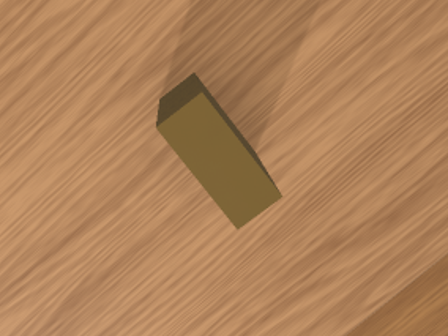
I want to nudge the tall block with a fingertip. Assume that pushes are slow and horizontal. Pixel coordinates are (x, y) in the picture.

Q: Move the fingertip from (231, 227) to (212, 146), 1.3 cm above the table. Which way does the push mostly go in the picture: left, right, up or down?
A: up

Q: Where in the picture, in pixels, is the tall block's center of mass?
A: (213, 141)

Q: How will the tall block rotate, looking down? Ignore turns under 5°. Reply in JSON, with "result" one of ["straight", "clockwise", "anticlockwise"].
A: {"result": "straight"}
